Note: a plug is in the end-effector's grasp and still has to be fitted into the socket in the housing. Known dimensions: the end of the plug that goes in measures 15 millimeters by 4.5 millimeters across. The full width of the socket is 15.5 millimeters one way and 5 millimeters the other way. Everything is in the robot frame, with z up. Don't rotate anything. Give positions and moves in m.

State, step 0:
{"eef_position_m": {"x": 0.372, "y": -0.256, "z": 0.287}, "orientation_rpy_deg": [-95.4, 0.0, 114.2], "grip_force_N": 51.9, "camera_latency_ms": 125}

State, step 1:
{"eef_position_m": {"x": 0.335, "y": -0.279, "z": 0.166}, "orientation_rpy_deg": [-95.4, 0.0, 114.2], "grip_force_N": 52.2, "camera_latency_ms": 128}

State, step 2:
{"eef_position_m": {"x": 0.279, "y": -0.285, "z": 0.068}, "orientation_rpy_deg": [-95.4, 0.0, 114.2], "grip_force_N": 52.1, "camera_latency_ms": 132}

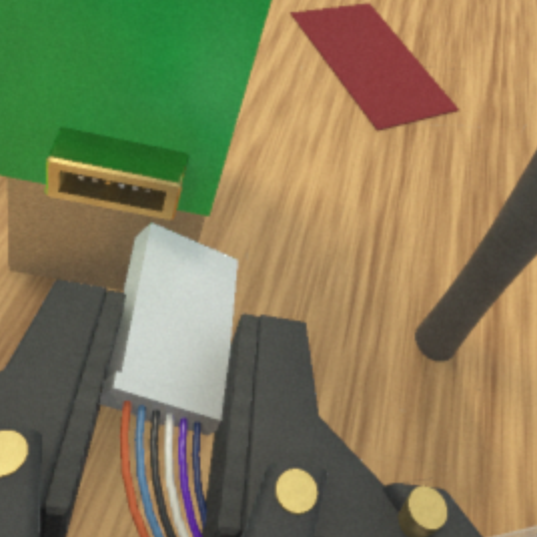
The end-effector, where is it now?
{"x": 0.279, "y": -0.285, "z": 0.068}
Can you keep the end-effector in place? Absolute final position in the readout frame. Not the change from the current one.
{"x": 0.279, "y": -0.285, "z": 0.068}
